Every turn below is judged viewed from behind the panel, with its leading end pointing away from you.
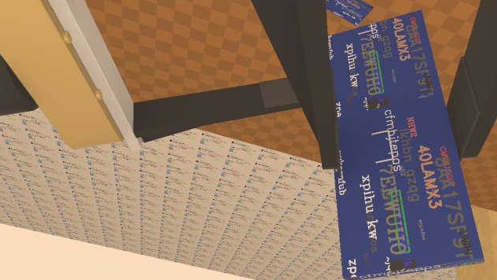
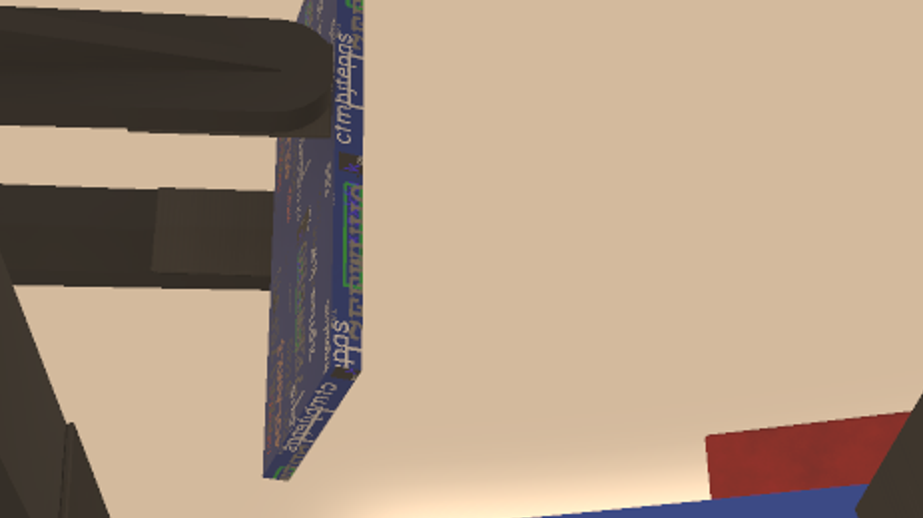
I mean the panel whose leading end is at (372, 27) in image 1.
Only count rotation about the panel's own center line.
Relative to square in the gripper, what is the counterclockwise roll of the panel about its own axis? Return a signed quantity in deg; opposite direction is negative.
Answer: 15
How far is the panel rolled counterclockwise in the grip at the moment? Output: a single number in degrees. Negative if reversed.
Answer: 15
